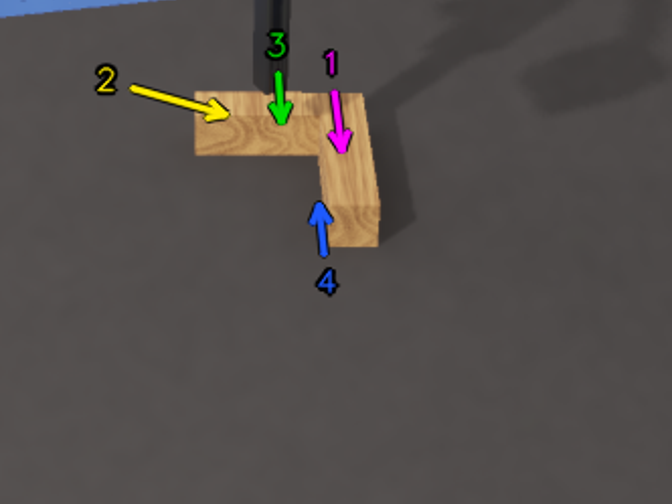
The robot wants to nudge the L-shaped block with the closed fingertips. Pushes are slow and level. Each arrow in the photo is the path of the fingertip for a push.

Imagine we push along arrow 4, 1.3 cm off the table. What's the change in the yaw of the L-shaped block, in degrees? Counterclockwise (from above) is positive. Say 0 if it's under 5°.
0
